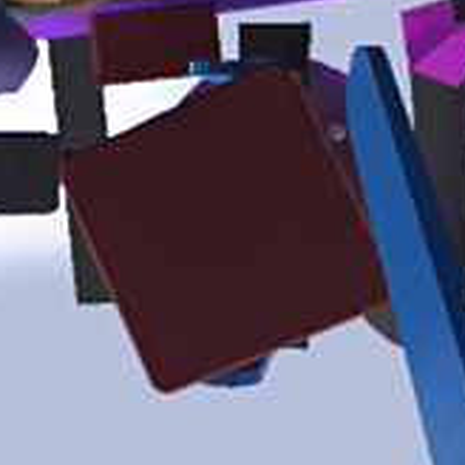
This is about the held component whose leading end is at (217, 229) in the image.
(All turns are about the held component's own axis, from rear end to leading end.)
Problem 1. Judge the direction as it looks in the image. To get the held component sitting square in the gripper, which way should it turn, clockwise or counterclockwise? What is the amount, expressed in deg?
clockwise, 26°

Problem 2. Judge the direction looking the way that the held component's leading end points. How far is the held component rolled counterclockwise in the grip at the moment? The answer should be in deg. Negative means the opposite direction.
-26
